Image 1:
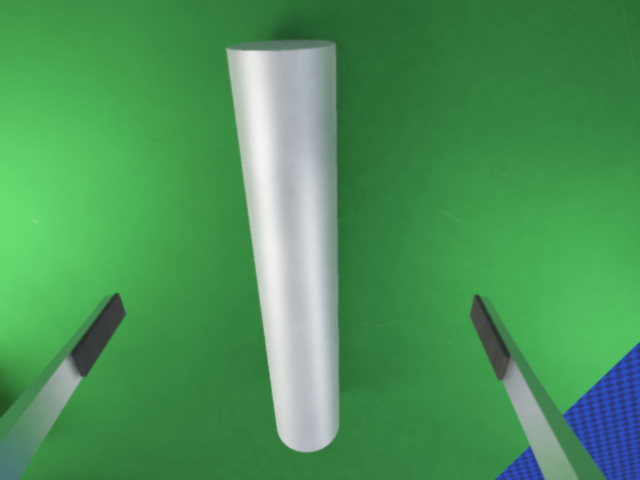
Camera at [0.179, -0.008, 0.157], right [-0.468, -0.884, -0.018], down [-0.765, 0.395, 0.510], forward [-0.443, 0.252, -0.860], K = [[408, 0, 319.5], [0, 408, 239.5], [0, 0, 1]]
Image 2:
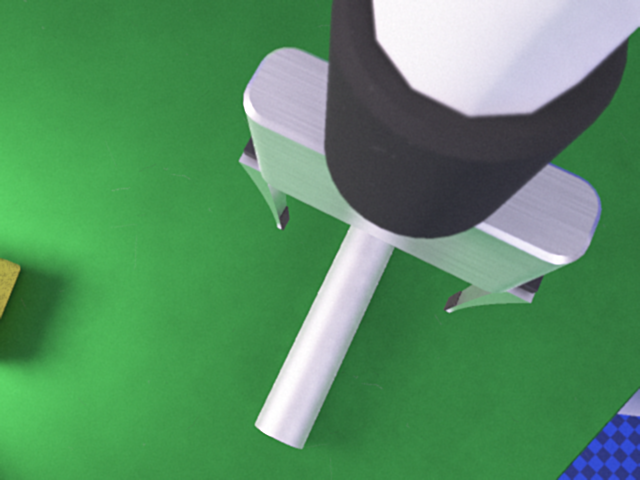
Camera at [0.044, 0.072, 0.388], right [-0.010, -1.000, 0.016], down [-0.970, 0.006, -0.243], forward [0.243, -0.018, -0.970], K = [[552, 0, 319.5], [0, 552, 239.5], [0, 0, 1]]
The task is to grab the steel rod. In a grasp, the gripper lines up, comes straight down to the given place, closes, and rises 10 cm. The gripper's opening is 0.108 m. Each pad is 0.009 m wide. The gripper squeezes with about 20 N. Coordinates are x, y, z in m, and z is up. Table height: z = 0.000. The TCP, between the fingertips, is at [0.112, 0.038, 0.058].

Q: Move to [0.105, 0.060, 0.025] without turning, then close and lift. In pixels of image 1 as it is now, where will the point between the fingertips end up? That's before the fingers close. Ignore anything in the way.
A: [262, 281]

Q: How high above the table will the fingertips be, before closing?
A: 0.025 m

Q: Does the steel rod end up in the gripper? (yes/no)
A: no

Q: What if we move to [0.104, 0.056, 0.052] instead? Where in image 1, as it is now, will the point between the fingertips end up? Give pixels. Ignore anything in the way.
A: [261, 325]

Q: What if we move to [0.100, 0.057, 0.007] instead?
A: [279, 263]
